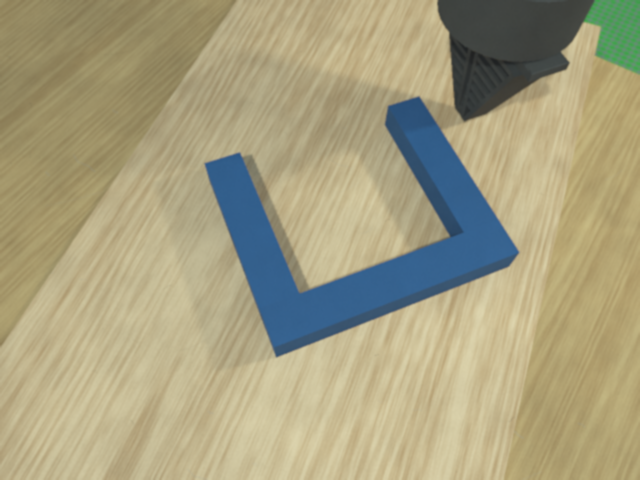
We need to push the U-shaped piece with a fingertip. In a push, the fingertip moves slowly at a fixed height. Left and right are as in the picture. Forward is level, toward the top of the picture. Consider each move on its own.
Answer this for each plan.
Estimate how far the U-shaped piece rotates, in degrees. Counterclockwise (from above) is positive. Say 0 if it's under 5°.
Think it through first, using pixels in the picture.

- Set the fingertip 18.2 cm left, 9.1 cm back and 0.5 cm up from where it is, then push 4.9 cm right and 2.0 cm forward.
Center of mass: (364, 234)
Path: (184, 220) to (269, 192)
Looking along the push, its line passes 4.6 cm left of the center of mass.
Pushing on the left turns it clockwise.
Answer: -11

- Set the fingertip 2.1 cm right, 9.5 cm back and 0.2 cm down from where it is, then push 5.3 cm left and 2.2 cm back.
Center of mass: (364, 234)
Path: (524, 234) to (440, 266)
Looking along the push, its line passes 3.5 cm left of the center of mass.
Pushing on the left turns it clockwise.
Answer: -9

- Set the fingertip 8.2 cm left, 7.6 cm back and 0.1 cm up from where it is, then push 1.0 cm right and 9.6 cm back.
Center of mass: (364, 234)
Path: (353, 203) to (376, 358)
Looking along the push, its line passes 0.4 cm right of the center of mass.
That leaves almost no lever to turn it.
Answer: 0

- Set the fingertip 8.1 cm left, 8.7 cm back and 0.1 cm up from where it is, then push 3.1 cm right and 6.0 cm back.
Center of mass: (364, 234)
Path: (355, 220) to (415, 314)
The line of the push goes through the center of mass.
That leaves almost no lever to turn it.
Answer: 0

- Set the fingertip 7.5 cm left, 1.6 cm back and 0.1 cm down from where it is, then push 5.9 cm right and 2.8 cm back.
Center of mass: (364, 234)
Path: (361, 129) to (455, 165)
Looking along the push, its line passes 7.3 cm left of the center of mass.
Pushing on the left turns it clockwise.
Answer: -23

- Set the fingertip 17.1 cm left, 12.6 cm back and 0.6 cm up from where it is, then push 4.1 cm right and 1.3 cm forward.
Center of mass: (364, 234)
Path: (197, 274) to (272, 253)
Looking along the push, its line passes 0.1 cm left of the center of mass.
That leaves almost no lever to turn it.
Answer: 0

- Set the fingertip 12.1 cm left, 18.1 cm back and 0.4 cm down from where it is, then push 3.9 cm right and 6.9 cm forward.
Center of mass: (364, 234)
Path: (284, 378) to (354, 262)
Looking along the push, its line passes 0.2 cm right of the center of mass.
The fingertip meets that side 52° from head-on, so it slides along it, and the force ends up left of the center of mass.
That turns it clockwise.
Answer: -12

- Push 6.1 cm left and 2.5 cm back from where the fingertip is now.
Center of mass: (364, 234)
Path: (470, 110) to (381, 139)
Looking along the push, its line passes 6.1 cm right of the center of mass.
Pushing on the right turns it counterclockwise.
Answer: 14
